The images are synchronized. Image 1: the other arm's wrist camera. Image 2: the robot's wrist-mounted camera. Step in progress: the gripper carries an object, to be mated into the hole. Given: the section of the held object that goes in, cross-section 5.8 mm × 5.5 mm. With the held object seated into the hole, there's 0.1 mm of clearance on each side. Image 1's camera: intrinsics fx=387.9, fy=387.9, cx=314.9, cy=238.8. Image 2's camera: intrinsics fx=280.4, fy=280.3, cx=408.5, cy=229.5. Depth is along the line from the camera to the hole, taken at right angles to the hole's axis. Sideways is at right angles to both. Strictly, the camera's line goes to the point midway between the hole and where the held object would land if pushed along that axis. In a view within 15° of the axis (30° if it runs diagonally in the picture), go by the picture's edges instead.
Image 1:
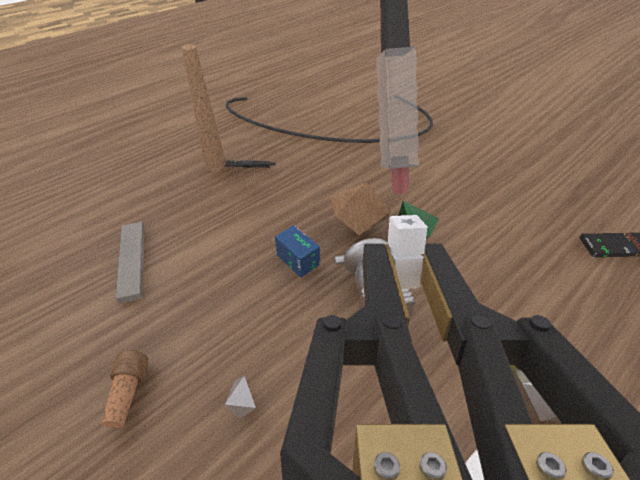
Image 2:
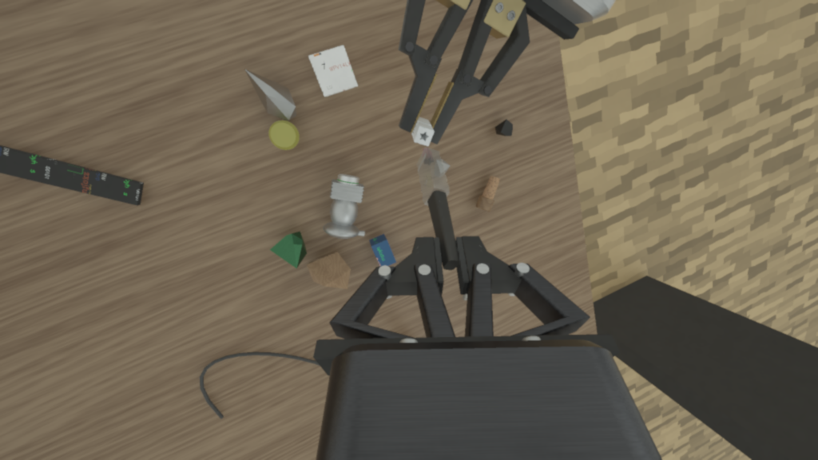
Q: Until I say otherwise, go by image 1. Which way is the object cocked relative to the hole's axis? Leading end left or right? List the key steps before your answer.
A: Leading end at x=400, y=193
50 mm back along its center line: x=394, y=25
If it were straight, that would be at x=415, y=19
The difference has a component of 21.2 px left
At about 3.58 px/mm, that's 21.2 / 3.58 = 5.9 mm
Its tail end leans asin(5.9 / 50) = 7° that way, so its leading end points right
=> right
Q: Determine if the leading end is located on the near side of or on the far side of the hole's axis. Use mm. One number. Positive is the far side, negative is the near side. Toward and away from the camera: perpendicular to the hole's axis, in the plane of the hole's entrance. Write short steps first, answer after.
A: Image 1: leading end at x=400, y=193, hole at x=408, y=220
Image 2: leading end at x=426, y=149, hole at x=424, y=136
Let g be the gap along the axis, d the offset away from image 1's camera, and s the offset to the right in image 1
s ≈ -3.4 mm
In image 1 it looks 8.9 mm out along the axis: 0.93 g + 0.38 d + 0.01 s = 8.9
In image 2 it looks -1.9 mm across the axis (right is positive): -0.88 d - 0.47 s = -1.9
Solving: g = 8.0 mm, d = 4.0 mm
=> 4.0
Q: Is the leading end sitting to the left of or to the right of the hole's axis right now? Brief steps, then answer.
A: Leading end at x=400, y=193, hole at x=408, y=220
Gap along the axis ≈ 8.0 mm
Pushed straight in, it lands at x=398, y=215
Its miss has a component of 10.3 px left
Scale that way ≈ 3.08 px/mm
Offset = 10.3 / 3.08 = 3.3 mm
=> left
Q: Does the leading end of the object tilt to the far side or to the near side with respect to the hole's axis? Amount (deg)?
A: near side, 10 deg
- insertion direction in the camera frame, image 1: [0.01, 0.90, 0.43]
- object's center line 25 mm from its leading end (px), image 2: x=431, y=176
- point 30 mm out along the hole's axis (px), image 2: x=432, y=156
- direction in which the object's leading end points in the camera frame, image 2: [-0.09, -0.76, 0.65]
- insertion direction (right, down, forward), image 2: [-0.10, -0.61, 0.79]
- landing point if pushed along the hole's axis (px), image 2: x=424, y=144
